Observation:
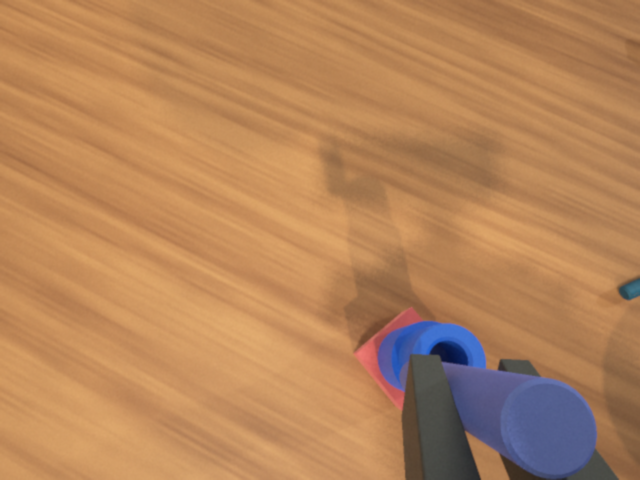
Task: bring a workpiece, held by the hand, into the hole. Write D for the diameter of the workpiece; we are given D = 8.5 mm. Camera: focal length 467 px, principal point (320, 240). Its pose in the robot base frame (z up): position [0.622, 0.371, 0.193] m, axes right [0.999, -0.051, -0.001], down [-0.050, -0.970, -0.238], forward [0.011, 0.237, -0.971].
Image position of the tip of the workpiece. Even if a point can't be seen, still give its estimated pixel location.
(417, 377)

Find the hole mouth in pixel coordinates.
(449, 361)

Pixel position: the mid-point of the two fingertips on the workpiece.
(463, 390)

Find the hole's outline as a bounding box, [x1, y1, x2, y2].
[429, 340, 469, 381]

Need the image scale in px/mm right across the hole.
4.1

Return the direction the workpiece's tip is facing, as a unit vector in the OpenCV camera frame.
[0.03, 0.22, 0.97]

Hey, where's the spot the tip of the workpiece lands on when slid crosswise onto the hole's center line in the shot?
(458, 361)

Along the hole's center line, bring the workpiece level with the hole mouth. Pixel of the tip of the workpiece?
(411, 376)

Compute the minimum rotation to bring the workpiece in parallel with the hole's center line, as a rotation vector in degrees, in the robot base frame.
[-1, 2, 0]

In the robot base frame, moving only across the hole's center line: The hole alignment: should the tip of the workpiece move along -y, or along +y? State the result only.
+y

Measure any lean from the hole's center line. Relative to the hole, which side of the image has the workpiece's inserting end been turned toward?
Right

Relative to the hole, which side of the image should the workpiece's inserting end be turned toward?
Left

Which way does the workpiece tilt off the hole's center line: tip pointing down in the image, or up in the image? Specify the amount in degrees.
1.0° up

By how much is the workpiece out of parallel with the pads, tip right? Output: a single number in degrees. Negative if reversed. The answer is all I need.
1.5

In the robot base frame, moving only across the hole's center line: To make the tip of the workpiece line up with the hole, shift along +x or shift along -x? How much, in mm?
9.6 mm +x

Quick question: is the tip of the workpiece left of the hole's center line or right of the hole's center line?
Left

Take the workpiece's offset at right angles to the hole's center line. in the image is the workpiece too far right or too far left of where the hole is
too far left

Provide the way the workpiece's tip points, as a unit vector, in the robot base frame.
[0.03, 0.02, -1.00]

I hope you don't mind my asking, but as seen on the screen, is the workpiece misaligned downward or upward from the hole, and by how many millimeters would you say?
Downward, 3.6 mm

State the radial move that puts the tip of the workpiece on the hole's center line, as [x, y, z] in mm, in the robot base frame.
[9.6, 3.1, 0.0]

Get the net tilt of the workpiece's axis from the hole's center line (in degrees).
1.9
